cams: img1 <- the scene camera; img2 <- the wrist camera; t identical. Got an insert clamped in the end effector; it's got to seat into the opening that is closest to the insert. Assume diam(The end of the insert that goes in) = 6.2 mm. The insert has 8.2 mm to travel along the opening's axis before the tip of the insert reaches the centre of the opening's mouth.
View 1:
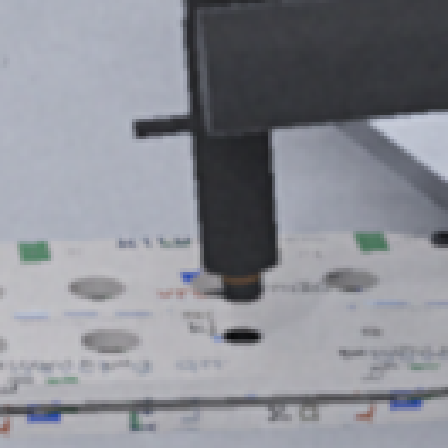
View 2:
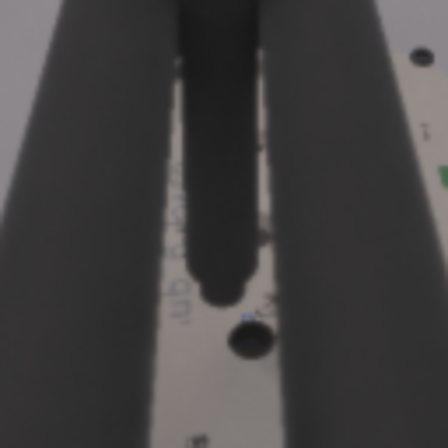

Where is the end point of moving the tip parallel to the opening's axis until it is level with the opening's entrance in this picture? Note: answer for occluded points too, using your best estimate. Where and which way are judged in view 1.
(241, 345)
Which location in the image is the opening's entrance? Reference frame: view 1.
(242, 336)
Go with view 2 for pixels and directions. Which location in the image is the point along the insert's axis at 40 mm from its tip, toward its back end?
(218, 17)
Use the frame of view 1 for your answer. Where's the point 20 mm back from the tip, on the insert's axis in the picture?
(233, 171)
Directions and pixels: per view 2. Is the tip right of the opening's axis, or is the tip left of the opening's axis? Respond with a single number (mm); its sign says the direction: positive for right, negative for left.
-3.5
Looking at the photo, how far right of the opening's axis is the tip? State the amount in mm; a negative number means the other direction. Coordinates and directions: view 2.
-3.5
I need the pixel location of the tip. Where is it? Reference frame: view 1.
(243, 296)
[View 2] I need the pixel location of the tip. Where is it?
(222, 291)
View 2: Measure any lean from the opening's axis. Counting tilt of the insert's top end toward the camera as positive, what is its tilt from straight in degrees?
-4.9°
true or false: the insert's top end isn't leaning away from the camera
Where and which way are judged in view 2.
false
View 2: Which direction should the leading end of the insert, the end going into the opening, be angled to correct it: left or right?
right
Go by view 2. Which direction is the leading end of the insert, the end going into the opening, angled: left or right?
left
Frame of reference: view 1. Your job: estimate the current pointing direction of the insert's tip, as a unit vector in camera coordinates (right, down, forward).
[0.06, 0.91, 0.41]
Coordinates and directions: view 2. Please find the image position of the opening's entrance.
(251, 339)
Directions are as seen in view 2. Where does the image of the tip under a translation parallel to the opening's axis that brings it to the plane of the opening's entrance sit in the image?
(225, 338)
